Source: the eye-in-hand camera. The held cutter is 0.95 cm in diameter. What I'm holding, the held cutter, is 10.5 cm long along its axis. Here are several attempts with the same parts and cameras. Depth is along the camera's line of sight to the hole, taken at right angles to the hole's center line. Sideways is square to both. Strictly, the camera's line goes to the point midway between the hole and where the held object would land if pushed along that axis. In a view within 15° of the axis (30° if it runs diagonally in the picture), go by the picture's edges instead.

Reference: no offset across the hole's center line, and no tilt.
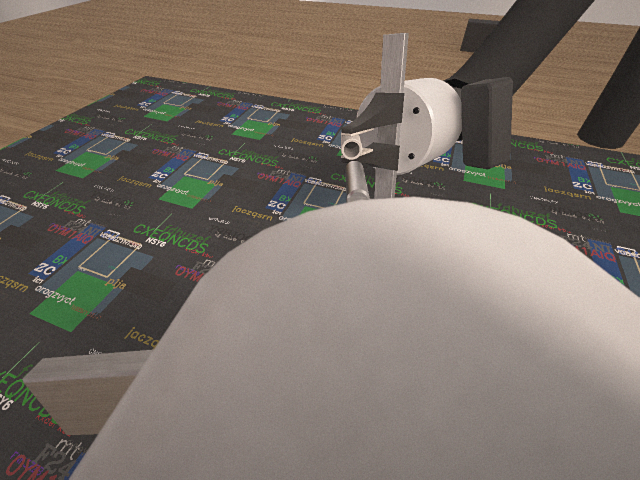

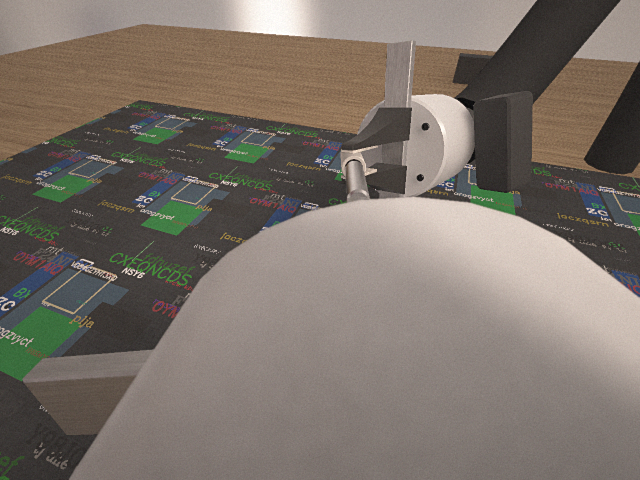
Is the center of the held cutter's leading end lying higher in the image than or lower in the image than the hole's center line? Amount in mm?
1.4 mm higher
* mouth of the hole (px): (353, 168)
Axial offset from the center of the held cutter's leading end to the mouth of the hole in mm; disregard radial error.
Unclear from nearly end-on: roughly 0 to 14 mm. A side view would settle it.

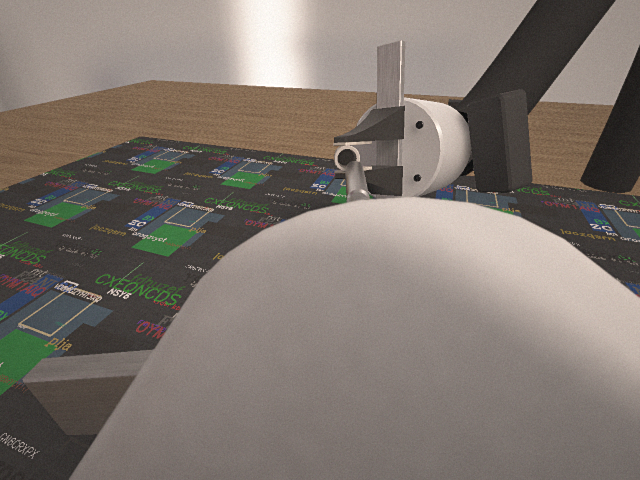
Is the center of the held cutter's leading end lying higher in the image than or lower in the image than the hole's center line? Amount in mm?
5.3 mm lower
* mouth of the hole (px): (347, 158)
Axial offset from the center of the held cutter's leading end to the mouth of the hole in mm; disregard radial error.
Unclear from nearly end-on: roughly 0 to 7 mm. A side view would settle it.

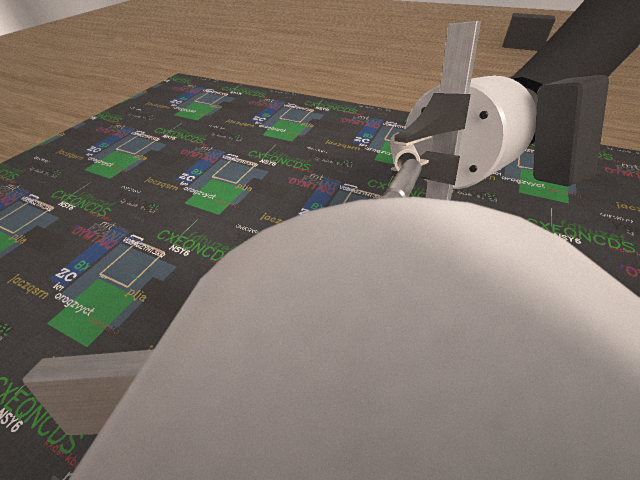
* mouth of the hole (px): (406, 162)
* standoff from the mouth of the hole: 12.3 mm

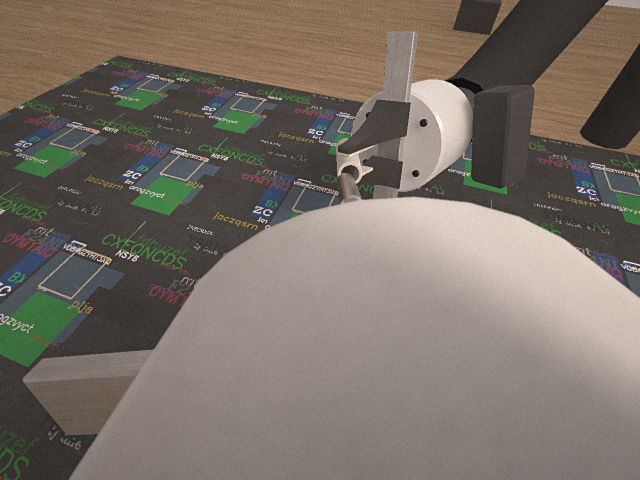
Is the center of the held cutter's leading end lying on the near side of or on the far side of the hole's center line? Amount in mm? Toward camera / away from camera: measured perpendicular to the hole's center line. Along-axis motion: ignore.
1.3 mm to the far side
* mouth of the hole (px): (349, 174)
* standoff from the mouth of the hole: 5.9 mm

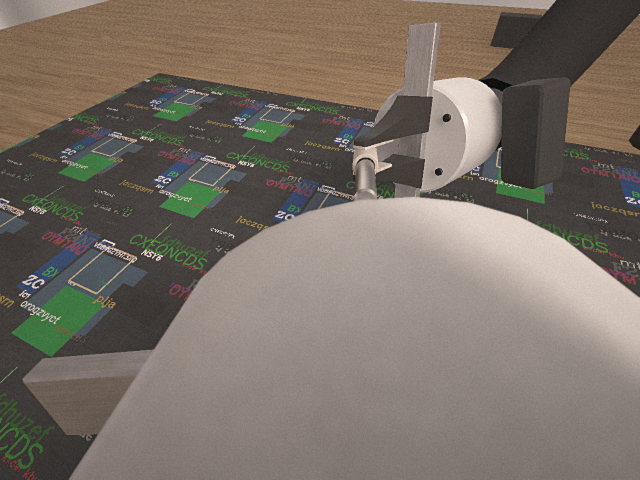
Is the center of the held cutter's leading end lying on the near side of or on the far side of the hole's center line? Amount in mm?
0.0 mm
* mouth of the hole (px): (365, 166)
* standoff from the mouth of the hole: 1.8 mm

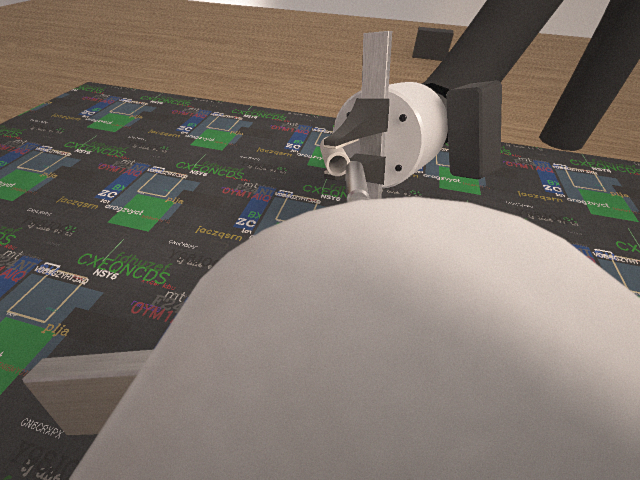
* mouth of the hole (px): (338, 164)
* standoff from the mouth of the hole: 11.0 mm

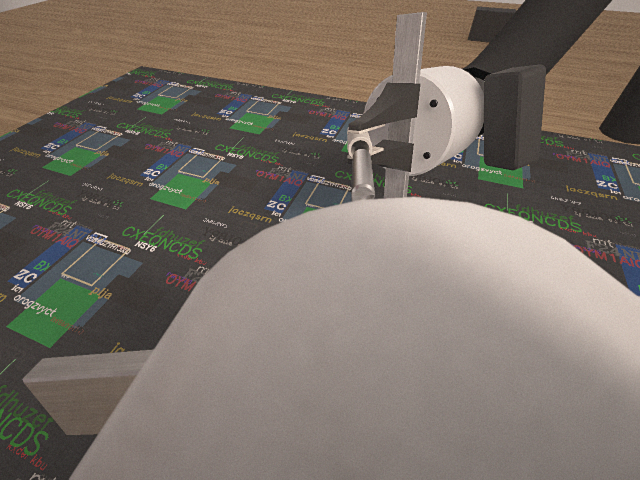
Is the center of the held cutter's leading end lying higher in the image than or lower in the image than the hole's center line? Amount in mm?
0.1 mm lower
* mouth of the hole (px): (360, 149)
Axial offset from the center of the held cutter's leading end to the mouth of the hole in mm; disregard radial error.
Unclear from nearly end-on: roughly 0 to 21 mm. A side view would settle it.
